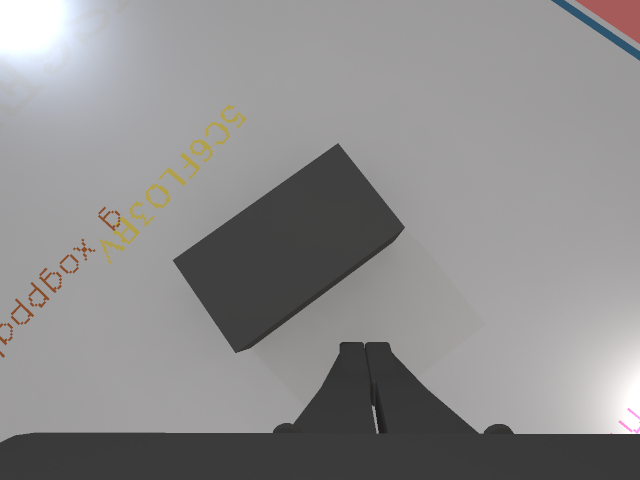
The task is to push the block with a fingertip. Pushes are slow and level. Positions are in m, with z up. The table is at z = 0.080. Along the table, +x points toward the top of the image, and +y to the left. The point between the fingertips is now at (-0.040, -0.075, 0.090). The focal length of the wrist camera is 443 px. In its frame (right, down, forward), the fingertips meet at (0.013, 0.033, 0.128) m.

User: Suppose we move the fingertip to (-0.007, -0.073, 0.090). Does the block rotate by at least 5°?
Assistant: Yes

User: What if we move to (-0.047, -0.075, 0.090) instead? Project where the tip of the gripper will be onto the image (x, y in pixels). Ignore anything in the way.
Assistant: (364, 380)

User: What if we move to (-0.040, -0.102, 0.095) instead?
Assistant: (462, 354)
